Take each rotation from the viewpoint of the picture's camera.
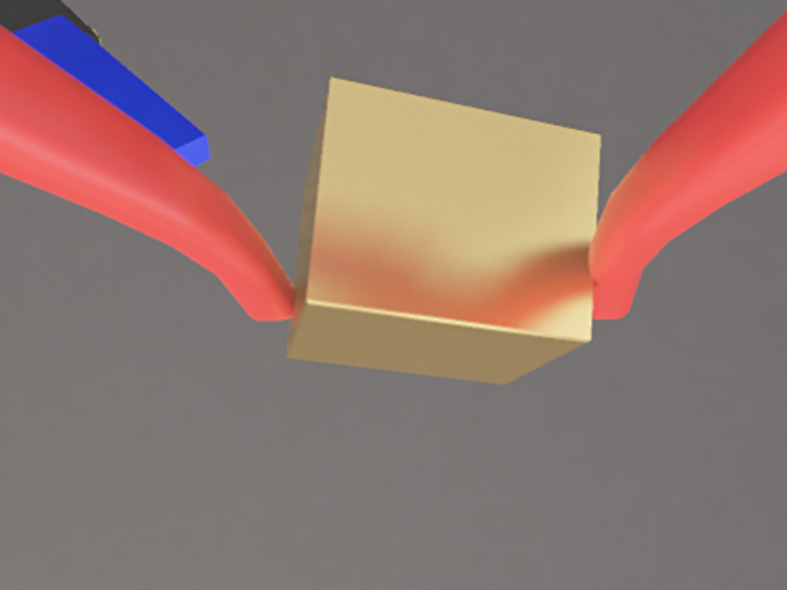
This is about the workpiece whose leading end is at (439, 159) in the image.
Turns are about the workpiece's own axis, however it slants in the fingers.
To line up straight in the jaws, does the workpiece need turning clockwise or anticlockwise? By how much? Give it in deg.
anticlockwise, 18 degrees
